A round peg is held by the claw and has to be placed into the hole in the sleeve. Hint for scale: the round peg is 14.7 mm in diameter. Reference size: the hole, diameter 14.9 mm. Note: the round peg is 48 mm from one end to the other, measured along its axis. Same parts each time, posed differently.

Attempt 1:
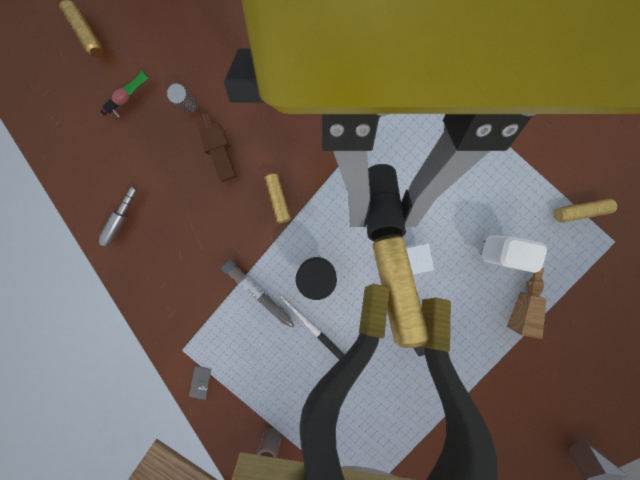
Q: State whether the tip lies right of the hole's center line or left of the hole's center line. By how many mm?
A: 0.0 mm
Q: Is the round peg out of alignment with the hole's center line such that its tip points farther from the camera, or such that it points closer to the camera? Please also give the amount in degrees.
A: 16° closer
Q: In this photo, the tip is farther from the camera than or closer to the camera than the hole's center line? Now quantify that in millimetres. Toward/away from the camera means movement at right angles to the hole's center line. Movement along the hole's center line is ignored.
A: 0.0 mm
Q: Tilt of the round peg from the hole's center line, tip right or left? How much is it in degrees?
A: 6° left
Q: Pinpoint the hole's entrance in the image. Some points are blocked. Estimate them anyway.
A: (386, 234)
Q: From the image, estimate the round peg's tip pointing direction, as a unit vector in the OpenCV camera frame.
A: [-0.17, -0.96, 0.22]

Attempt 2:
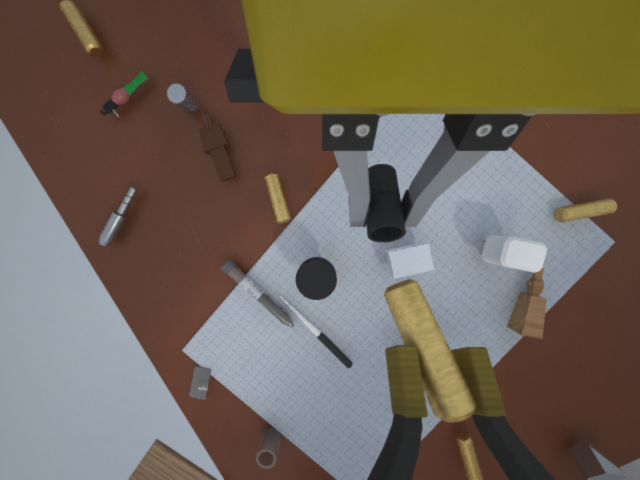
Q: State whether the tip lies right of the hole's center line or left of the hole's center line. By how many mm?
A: 2.4 mm right
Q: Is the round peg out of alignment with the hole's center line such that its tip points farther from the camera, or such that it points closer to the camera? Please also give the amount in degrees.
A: 11° closer
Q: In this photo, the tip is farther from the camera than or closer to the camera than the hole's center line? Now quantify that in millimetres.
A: 4.3 mm closer
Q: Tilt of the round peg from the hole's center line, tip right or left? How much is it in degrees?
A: 17° left
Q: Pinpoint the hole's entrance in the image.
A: (386, 234)
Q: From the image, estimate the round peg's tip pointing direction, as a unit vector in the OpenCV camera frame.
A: [-0.32, -0.88, 0.35]

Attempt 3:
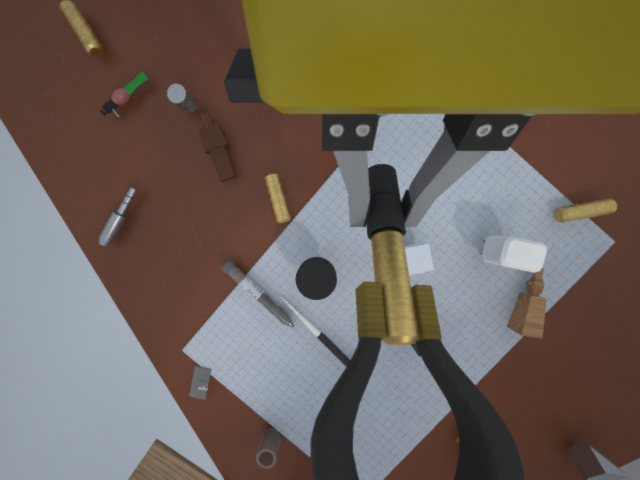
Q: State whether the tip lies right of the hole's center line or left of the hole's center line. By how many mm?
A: 0.0 mm
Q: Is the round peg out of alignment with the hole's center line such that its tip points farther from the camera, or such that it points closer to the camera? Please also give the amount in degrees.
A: 0°
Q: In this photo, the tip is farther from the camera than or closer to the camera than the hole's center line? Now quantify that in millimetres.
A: 0.0 mm
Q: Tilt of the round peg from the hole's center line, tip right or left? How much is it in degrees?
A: 0°
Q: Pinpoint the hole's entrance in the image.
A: (386, 234)
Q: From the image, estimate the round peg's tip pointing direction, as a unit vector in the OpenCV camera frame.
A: [0.01, -0.89, 0.45]

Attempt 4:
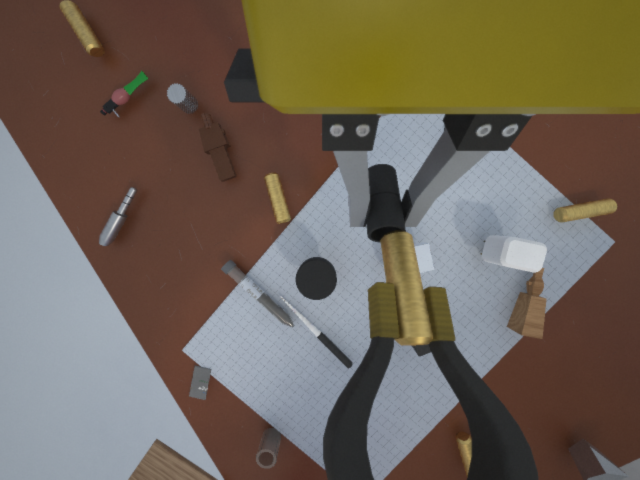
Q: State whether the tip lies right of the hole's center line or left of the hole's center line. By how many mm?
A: 4.1 mm right
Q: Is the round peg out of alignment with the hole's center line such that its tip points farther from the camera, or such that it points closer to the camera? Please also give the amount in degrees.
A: 1° closer
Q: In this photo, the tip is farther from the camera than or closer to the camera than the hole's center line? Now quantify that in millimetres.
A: 2.0 mm farther
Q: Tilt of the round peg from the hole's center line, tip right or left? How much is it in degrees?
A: 2° left
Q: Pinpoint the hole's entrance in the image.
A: (386, 234)
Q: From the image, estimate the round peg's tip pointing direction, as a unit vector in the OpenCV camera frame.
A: [-0.02, -0.90, 0.45]

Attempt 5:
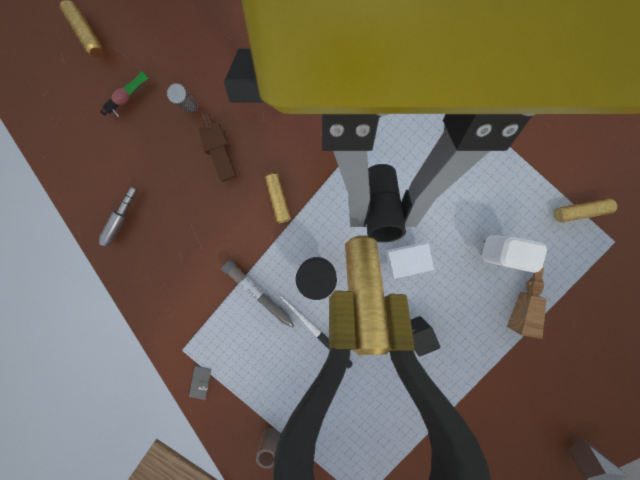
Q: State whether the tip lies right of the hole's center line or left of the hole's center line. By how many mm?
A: 12.1 mm left
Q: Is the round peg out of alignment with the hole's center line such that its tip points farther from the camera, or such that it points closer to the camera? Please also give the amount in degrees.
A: 2° closer
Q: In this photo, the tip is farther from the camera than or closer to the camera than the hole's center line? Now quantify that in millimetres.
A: 4.8 mm closer
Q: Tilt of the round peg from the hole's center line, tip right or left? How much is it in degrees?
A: 2° left
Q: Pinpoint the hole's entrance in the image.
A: (386, 234)
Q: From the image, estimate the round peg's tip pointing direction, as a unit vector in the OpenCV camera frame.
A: [-0.02, -0.90, 0.43]

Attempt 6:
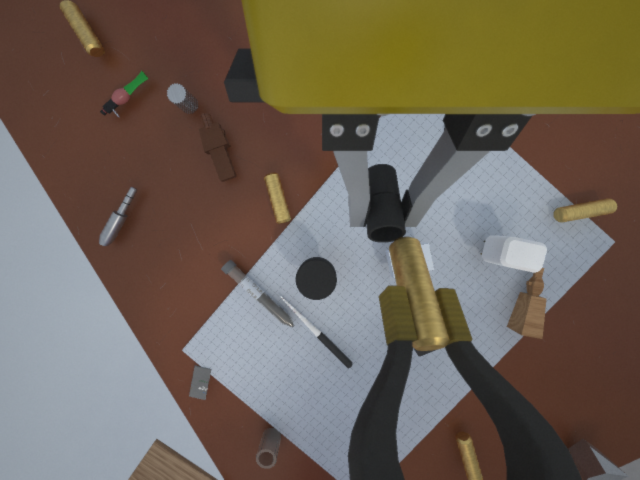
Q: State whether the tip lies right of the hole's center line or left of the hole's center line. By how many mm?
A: 7.3 mm right
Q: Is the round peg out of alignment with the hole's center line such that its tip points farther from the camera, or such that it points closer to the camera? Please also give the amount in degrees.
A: 7° farther
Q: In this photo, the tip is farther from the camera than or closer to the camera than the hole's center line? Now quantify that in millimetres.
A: 7.2 mm farther
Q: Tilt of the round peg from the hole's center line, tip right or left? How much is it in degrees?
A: 4° left
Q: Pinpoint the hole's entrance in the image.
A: (386, 234)
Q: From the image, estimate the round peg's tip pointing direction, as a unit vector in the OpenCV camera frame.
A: [-0.03, -0.82, 0.57]

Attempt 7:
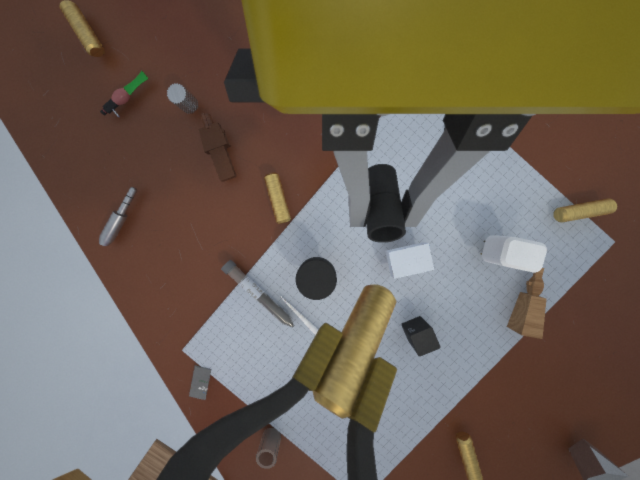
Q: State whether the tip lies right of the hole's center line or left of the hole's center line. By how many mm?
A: 5.1 mm left
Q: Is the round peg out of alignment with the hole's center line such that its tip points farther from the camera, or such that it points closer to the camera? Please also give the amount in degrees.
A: 17° farther
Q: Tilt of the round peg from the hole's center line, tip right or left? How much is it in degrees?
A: 25° right
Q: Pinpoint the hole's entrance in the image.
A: (386, 234)
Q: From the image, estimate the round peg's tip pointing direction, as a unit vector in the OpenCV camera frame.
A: [0.49, -0.70, 0.51]

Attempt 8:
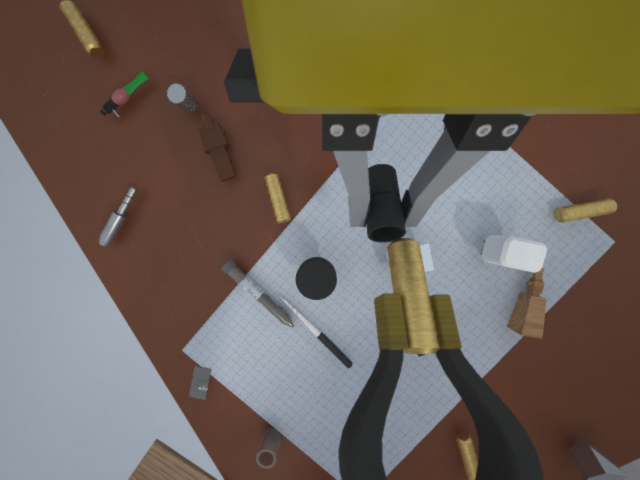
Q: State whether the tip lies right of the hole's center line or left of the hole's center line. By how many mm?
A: 6.7 mm right
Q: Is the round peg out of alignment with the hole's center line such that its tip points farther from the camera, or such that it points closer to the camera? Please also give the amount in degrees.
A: 3° closer
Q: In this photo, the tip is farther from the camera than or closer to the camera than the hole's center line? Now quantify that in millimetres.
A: 3.8 mm farther
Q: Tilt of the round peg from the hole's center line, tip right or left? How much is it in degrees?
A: 1° left
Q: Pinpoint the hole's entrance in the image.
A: (386, 234)
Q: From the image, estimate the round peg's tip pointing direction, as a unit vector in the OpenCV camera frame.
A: [-0.02, -0.91, 0.41]
